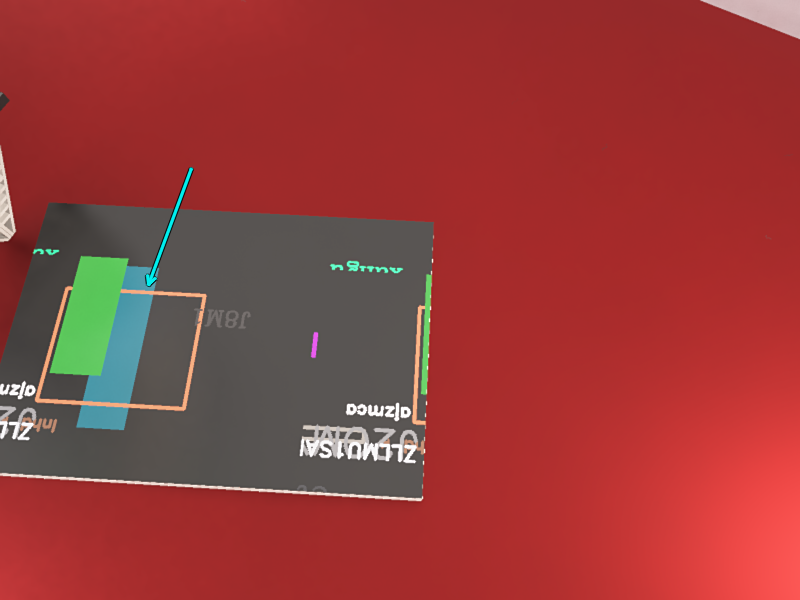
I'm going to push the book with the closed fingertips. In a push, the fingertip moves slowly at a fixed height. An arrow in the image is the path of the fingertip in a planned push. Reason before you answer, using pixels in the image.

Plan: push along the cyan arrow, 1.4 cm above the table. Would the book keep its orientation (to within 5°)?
Center of mass: (224, 343)
Path: (191, 169) to (148, 284)
Looking along the push, its line passes 4.3 cm right of the center of mass.
Pushing on the right turns it counterclockwise.
Answer: No
